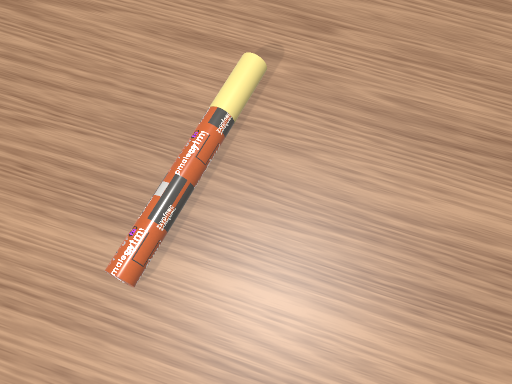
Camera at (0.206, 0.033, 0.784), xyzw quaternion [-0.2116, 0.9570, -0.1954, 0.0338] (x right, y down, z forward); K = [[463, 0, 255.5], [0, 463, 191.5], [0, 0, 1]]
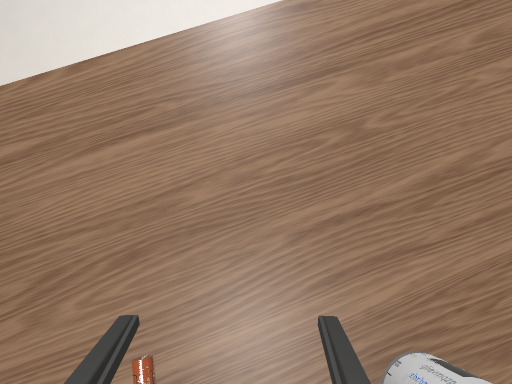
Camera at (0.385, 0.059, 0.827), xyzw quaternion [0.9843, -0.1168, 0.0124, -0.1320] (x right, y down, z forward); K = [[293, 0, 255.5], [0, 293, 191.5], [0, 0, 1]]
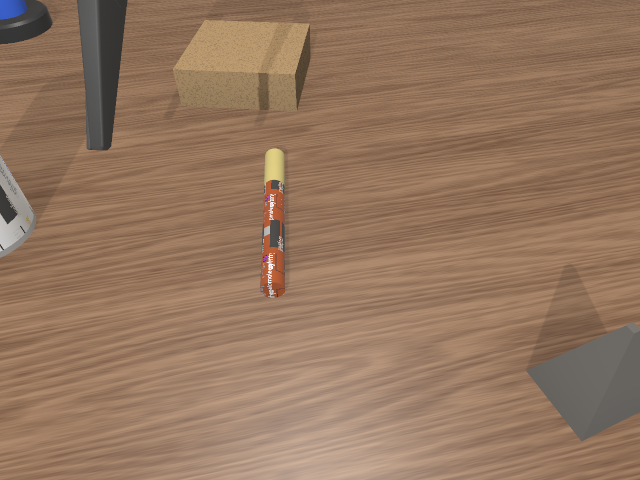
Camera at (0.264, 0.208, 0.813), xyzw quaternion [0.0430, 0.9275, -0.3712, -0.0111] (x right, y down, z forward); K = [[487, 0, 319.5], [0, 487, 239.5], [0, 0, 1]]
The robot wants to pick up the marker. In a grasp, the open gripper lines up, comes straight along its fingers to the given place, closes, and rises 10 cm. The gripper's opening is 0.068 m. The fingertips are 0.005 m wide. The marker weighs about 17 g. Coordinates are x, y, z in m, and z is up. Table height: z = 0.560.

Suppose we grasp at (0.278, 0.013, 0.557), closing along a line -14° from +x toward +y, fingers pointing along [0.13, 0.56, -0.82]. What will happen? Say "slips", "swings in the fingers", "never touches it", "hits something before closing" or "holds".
hits something before closing
